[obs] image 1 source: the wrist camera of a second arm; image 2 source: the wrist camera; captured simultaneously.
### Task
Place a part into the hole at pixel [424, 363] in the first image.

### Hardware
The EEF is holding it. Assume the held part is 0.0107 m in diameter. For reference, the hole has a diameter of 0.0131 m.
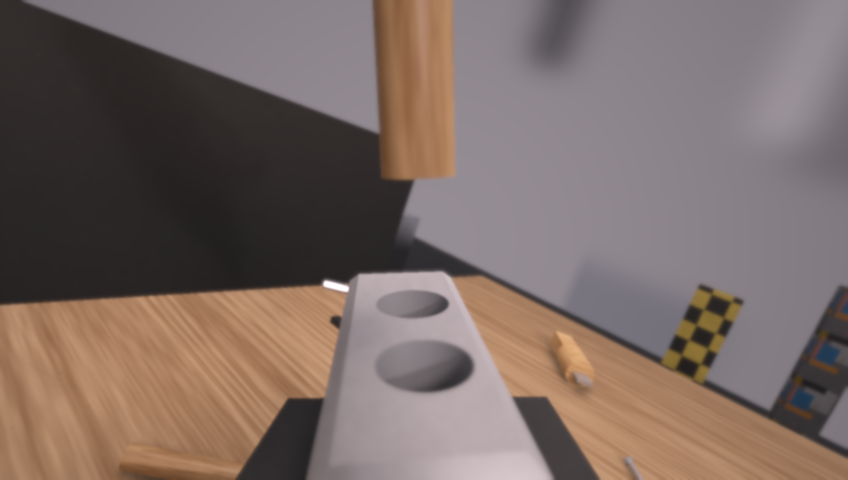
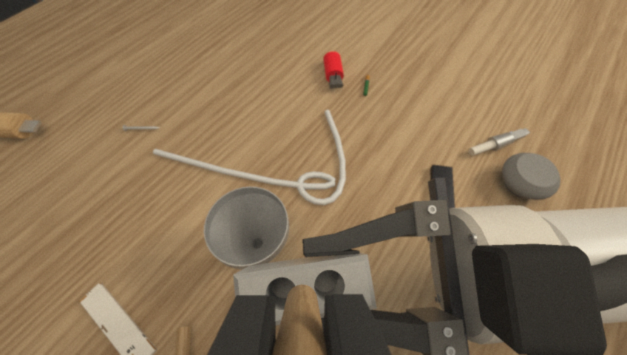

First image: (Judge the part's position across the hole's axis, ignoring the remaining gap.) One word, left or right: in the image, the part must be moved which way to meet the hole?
right
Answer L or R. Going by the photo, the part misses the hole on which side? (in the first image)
L
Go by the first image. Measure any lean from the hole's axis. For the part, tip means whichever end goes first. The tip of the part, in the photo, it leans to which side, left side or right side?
right
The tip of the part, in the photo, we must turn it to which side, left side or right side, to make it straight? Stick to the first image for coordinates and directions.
left
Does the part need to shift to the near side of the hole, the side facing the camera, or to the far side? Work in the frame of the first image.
near
